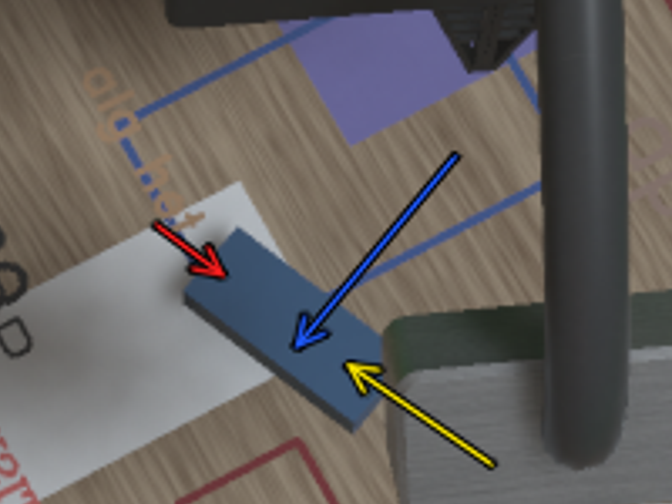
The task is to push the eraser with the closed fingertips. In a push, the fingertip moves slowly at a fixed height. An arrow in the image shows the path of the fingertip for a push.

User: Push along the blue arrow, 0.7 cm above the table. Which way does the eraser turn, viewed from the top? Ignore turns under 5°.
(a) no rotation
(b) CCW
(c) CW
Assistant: c
